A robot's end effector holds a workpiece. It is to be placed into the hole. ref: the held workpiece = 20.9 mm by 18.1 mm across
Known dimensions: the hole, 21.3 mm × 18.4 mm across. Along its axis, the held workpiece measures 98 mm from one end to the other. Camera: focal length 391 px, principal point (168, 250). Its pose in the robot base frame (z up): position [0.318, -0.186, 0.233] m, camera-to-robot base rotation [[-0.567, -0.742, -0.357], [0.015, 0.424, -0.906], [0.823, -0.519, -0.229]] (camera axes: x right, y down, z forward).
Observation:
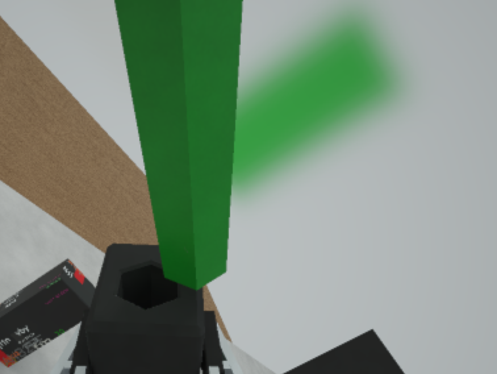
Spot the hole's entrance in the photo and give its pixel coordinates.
(148, 283)

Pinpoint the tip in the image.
(193, 260)

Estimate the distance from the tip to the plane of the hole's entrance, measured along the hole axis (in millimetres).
9.6

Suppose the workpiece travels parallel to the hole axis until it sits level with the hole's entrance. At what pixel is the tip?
(192, 284)

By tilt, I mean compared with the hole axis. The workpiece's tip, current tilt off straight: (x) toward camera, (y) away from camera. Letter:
y

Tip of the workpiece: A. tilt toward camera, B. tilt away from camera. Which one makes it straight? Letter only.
A

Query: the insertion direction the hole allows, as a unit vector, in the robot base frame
[-0.80, -0.20, -0.57]

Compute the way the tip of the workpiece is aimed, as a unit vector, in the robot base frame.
[-0.77, -0.49, -0.42]

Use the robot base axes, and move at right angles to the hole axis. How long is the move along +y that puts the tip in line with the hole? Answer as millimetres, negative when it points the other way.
-0.4

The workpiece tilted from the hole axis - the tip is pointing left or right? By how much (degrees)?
5.7° right

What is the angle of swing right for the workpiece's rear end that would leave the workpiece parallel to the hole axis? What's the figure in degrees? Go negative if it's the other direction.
5.7

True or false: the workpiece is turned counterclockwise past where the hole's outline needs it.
True

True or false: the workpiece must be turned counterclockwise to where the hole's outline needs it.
False

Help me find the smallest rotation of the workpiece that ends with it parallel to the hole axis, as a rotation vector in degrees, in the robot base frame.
[11, -6, -14]
